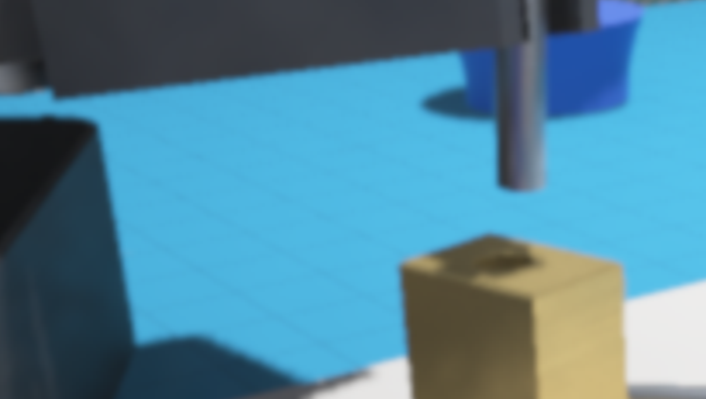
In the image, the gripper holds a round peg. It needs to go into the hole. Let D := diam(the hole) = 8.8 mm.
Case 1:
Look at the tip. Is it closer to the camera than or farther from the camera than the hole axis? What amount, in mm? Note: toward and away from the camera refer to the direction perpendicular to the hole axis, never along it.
9.4 mm farther

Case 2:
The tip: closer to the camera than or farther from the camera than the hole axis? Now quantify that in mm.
9.4 mm farther

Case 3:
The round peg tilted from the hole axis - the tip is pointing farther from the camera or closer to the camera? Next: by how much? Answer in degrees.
2.8 deg farther

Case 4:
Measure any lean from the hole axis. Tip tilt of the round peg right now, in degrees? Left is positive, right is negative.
+2.7°
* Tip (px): (521, 184)
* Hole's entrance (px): (503, 260)
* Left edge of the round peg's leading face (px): (495, 184)
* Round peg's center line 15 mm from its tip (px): (520, 89)
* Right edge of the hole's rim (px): (532, 259)
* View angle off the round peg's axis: 72.7 deg
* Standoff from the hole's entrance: 9.3 mm
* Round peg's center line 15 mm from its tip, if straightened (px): (515, 88)
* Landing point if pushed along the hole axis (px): (524, 242)
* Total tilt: 3.9 deg
